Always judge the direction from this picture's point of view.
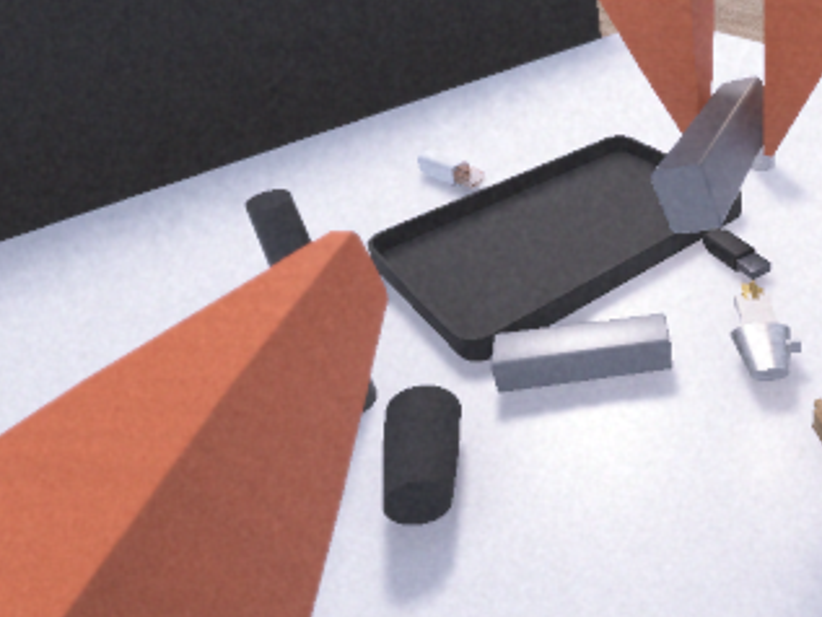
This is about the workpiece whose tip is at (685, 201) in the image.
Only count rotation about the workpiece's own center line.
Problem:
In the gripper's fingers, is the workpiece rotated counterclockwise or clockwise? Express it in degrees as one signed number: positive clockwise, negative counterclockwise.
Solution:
-17.6
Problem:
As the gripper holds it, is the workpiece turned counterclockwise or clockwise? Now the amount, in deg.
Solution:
Counterclockwise, 17.6°
